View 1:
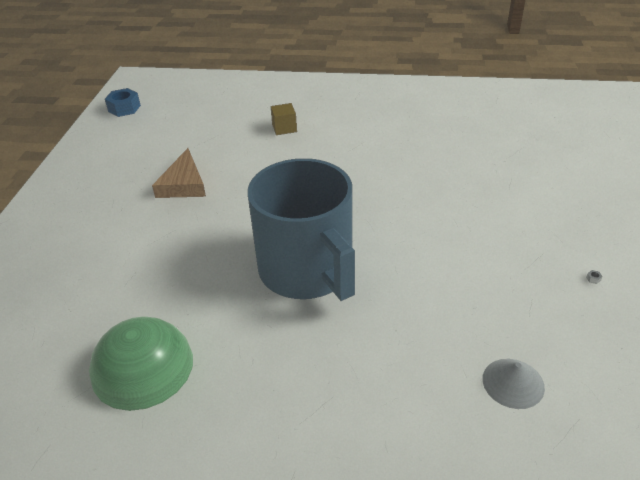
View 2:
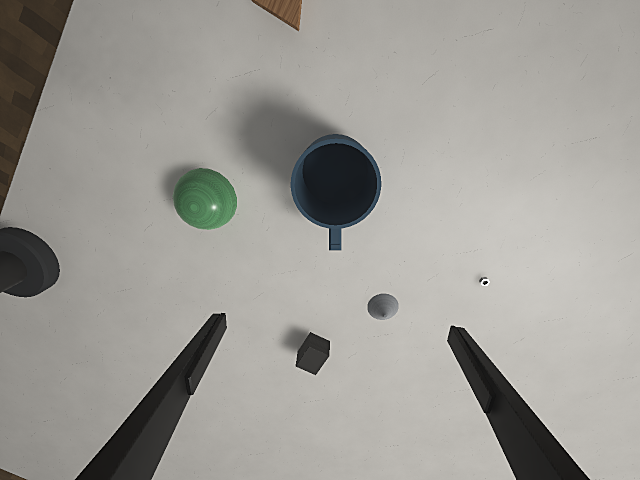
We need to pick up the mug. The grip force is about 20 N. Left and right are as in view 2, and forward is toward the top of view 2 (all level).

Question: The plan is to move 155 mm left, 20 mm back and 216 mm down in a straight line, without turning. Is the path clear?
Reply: Yes
